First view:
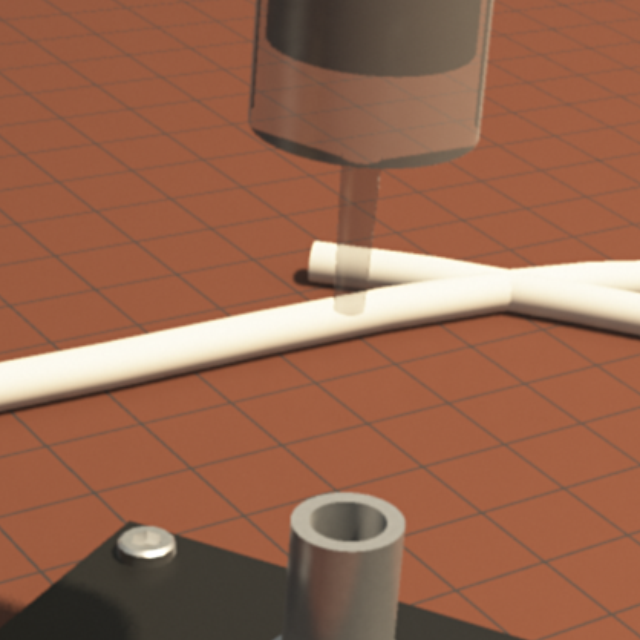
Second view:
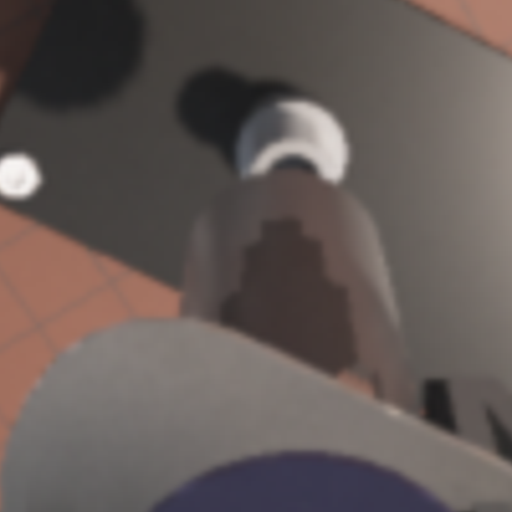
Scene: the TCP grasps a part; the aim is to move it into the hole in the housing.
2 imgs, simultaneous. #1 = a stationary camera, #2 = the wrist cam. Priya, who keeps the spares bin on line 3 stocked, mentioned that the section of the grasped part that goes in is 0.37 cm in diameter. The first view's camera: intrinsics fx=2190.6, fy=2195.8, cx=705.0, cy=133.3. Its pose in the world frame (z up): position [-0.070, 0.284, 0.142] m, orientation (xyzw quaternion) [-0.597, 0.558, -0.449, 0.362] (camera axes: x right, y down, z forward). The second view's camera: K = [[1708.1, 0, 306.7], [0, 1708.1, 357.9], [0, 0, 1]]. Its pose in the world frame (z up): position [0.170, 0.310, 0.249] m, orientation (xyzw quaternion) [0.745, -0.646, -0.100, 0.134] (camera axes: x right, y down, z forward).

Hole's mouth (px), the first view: (348, 521)
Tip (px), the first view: (348, 309)
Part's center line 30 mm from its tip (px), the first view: (374, 7)
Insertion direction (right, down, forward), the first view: [-0.13, 0.93, 0.34]
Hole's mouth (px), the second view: (293, 182)
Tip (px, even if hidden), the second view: (282, 220)
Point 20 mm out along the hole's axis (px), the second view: (296, 220)
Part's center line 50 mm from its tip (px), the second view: (288, 359)
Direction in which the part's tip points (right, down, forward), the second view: [-0.02, -0.33, 0.94]
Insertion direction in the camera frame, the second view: [-0.02, -0.33, 0.94]
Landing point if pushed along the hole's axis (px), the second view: (280, 177)
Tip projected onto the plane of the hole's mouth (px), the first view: (331, 517)
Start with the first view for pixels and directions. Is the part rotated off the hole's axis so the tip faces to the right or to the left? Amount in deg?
0 degrees
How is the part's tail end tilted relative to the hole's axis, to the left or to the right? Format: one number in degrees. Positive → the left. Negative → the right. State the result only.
0
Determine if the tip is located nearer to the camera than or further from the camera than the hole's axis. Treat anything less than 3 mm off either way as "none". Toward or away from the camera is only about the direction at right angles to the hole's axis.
none
